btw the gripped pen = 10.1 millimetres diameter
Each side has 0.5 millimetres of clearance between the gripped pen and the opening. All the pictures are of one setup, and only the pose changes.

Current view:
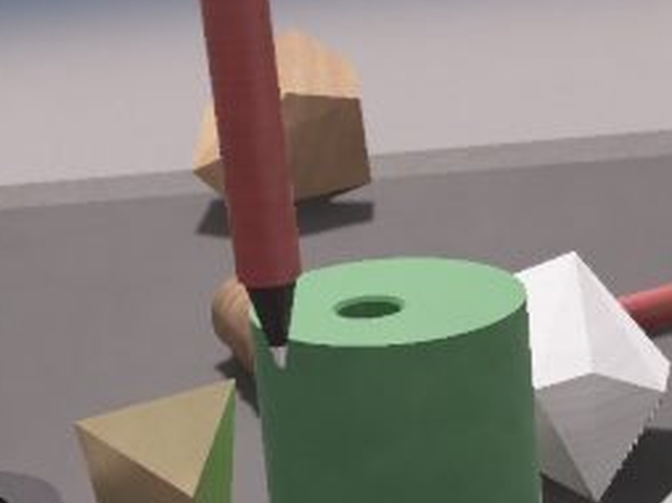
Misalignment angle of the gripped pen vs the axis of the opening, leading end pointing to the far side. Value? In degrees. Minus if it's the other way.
4
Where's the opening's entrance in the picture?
(368, 306)
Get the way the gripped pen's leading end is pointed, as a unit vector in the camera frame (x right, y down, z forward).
[0.13, 0.96, 0.25]

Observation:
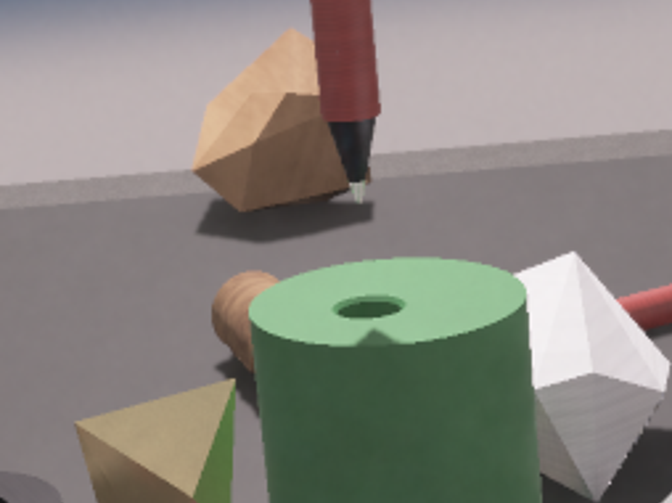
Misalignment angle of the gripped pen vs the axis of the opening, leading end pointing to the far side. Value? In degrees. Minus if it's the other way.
0
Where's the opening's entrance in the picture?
(368, 306)
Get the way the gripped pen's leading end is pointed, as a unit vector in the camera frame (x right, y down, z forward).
[0.11, 0.98, 0.18]

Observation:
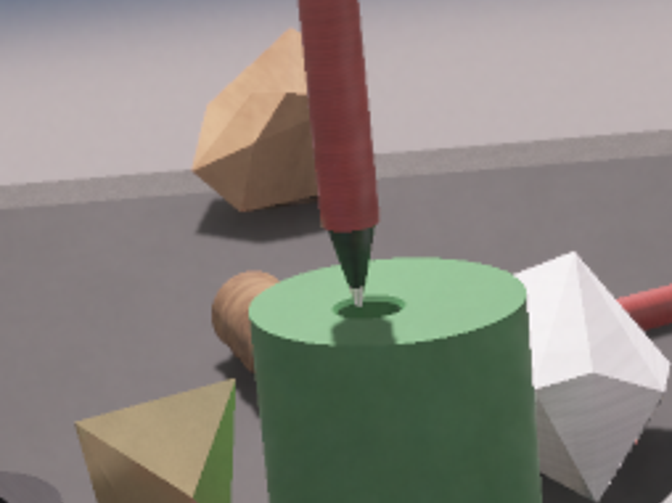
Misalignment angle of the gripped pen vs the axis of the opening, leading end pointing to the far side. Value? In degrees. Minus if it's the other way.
1
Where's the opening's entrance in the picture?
(368, 306)
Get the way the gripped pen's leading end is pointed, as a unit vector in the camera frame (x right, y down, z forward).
[0.12, 0.97, 0.20]

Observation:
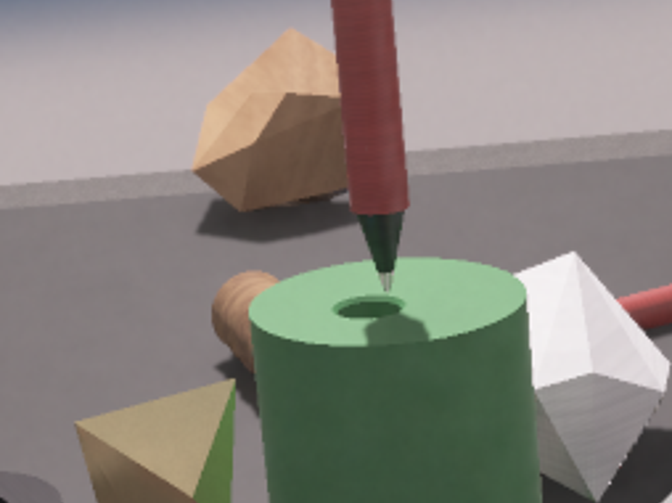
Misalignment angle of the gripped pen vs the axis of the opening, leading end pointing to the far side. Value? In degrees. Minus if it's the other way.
0
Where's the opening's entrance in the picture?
(368, 306)
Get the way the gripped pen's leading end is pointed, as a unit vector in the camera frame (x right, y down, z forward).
[0.11, 0.98, 0.18]

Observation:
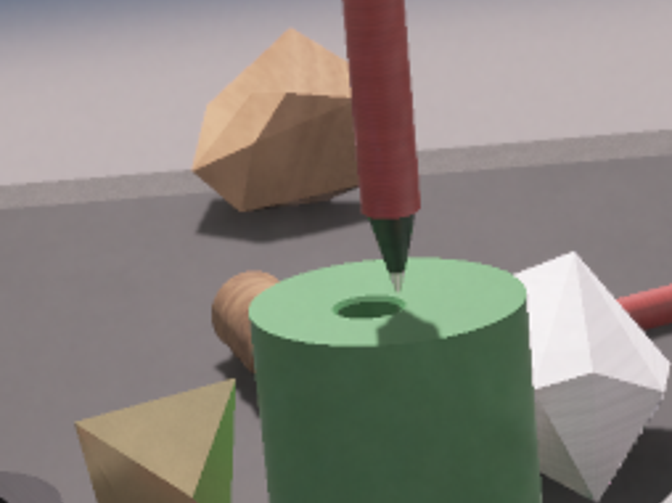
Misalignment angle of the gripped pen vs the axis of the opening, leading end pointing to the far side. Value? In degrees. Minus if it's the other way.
5
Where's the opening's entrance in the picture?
(368, 306)
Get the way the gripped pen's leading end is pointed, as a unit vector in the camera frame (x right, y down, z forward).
[0.11, 0.96, 0.26]

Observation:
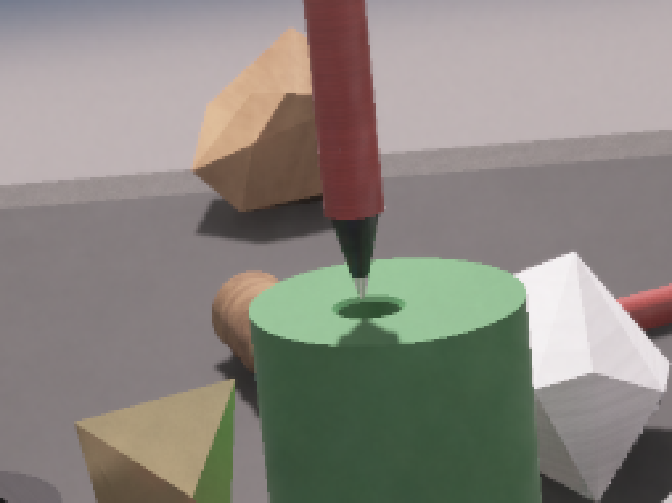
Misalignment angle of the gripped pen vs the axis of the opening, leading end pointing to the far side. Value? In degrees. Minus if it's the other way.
0
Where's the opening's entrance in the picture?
(368, 306)
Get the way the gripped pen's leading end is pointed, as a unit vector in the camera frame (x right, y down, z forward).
[0.11, 0.98, 0.19]

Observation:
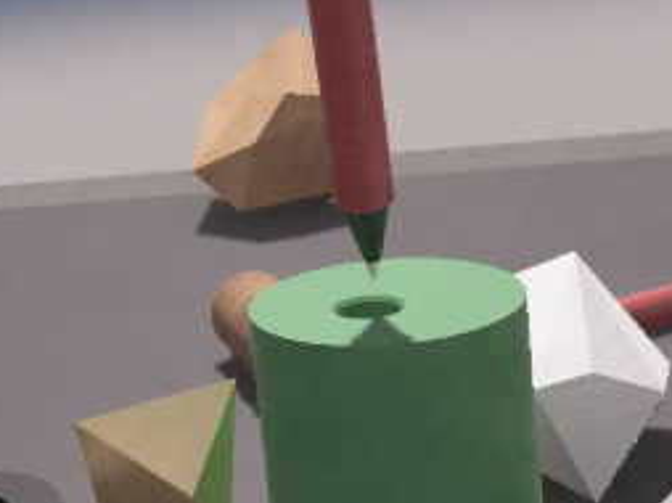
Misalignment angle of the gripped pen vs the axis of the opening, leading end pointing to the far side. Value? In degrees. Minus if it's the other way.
12
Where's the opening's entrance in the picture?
(368, 306)
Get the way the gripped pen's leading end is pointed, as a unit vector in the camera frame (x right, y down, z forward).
[0.16, 0.92, 0.37]

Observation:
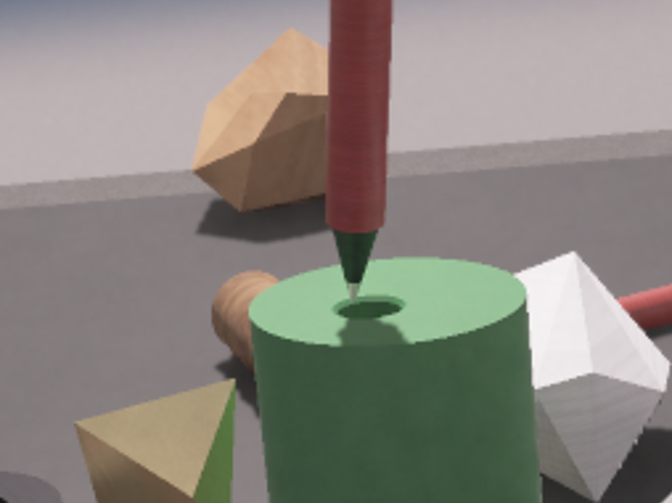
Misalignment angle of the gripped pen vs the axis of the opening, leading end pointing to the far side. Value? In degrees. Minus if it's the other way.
11
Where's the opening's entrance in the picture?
(368, 306)
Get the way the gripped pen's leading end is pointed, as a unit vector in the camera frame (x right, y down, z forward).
[0.01, 0.93, 0.36]
